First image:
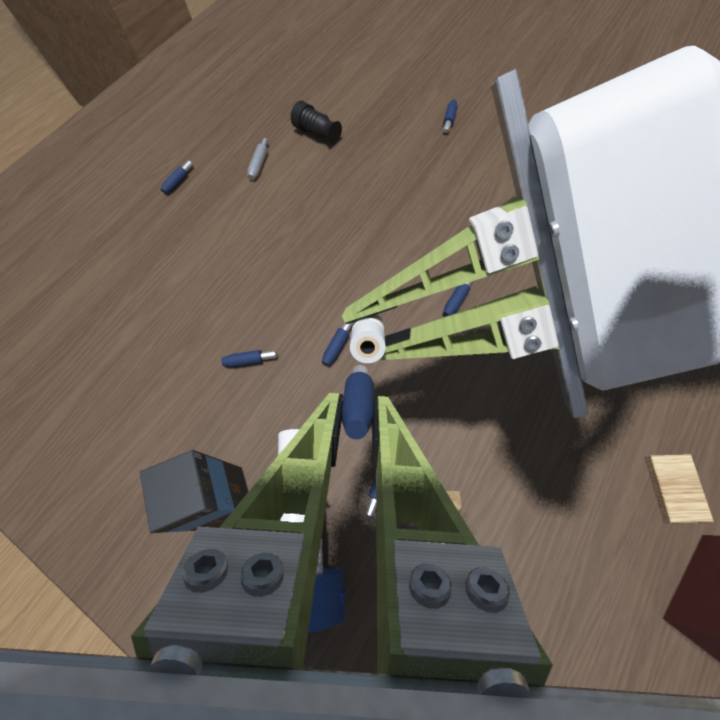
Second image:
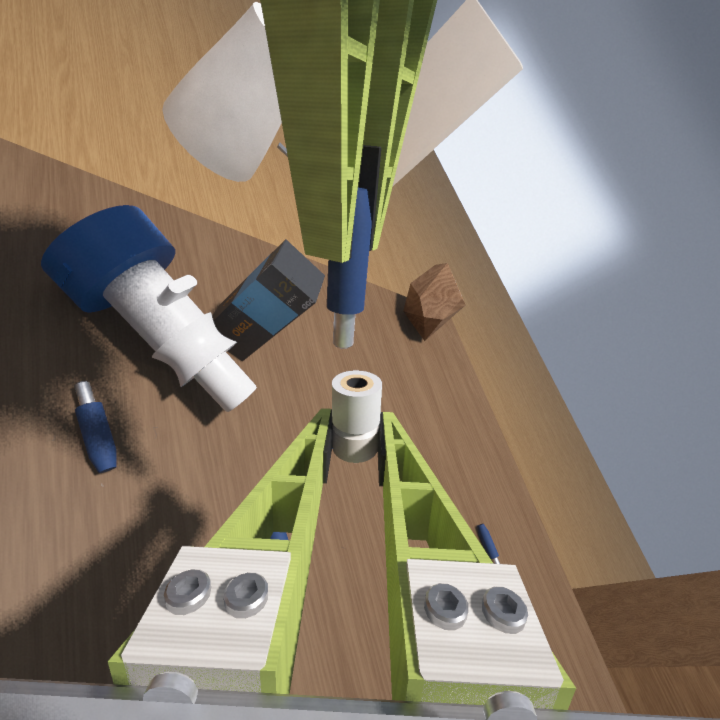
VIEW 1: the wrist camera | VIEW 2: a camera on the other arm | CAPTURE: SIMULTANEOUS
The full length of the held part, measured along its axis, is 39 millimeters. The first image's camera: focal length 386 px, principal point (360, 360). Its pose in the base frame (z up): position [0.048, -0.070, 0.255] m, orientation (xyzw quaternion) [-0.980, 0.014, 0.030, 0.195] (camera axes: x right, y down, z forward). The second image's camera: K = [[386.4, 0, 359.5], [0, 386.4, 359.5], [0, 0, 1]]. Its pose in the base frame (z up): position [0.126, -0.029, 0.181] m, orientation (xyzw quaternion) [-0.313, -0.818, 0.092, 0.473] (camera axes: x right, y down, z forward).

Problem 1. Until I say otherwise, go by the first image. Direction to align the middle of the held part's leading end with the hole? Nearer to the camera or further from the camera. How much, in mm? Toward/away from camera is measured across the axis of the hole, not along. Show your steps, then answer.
The first image: tip at (360, 371), hole at (367, 347)
The second image: tip at (342, 345), hole at (357, 382)
Let g be the gap along the axis, d the offset away from the first image's camera, and s the offset to the right in the first image
s ≈ -2.3 mm
In the first image it looks 8.7 mm out along the axis: 0.41 g + 0.91 d + 0.02 s = 8.7
In the second image it looks 9.9 mm out along the axis: 0.86 g + 0.23 d - 0.46 s = 9.9
Solving: g = 8.8 mm, d = 5.7 mm
=> 5.7 mm nearer
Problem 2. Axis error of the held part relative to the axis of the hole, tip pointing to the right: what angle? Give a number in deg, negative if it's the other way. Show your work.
Tip at (360, 371)
30 mm back along its center line: (357, 413)
If it were straight, that would be at (357, 418)
The difference has a component of 0.1 px to the left
At about 3.4 px/mm, that's 0.1 / 3.4 = 0.0 mm
Its rear end leans asin(0.0 / 30) = 0° that way
=> 0
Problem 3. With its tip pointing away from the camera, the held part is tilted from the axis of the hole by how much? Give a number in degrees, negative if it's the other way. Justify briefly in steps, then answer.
If it were straight, the held part would be seen about 28° from end-on
It's seen about 24° from end-on
Its rear end leans 28 - 24 = 4° nearer to the camera, so its tip points further from the camera
=> 4
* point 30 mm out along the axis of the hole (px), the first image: (366, 387)
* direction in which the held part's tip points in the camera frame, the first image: [0.03, -0.39, 0.92]
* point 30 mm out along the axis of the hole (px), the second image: (360, 272)
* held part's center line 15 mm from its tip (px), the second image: (346, 292)
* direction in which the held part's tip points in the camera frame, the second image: [-0.08, 0.87, 0.48]
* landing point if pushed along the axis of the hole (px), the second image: (342, 374)
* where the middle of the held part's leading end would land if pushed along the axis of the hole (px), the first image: (360, 360)
